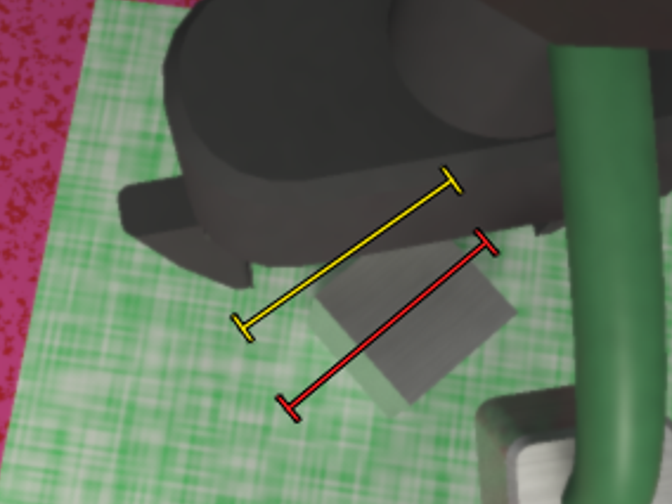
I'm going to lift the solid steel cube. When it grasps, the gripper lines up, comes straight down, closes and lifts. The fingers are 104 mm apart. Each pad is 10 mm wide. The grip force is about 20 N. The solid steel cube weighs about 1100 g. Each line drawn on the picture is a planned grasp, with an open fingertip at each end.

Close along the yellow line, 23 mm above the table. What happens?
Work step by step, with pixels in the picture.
Open fingertips: [242, 328] and [451, 180]
Way in: clear.
Between the pads: nothing. They close 2 mm to the side of it.
Answer: The fingers miss it, and close on air.
